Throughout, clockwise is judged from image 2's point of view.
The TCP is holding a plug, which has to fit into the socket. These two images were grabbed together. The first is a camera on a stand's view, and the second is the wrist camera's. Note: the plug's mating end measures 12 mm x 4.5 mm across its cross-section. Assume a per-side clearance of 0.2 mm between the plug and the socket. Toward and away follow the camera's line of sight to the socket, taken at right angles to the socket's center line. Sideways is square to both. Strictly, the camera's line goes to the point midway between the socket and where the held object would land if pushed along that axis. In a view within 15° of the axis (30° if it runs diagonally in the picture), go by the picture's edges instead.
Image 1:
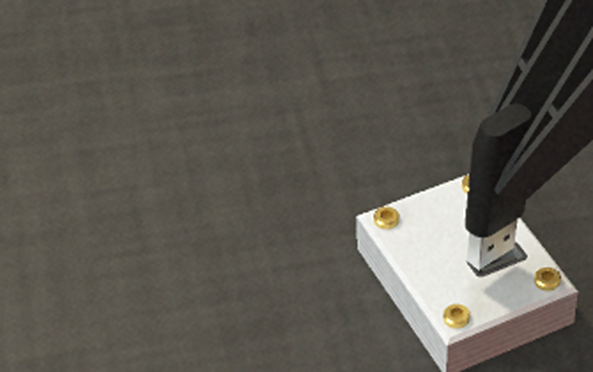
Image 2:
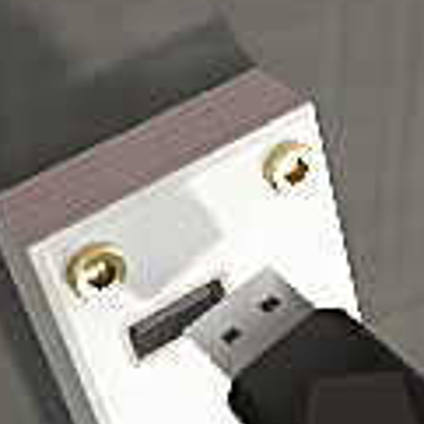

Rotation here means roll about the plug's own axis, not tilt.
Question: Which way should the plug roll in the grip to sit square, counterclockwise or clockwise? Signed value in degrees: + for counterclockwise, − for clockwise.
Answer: -20

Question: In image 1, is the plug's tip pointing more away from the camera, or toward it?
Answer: Away
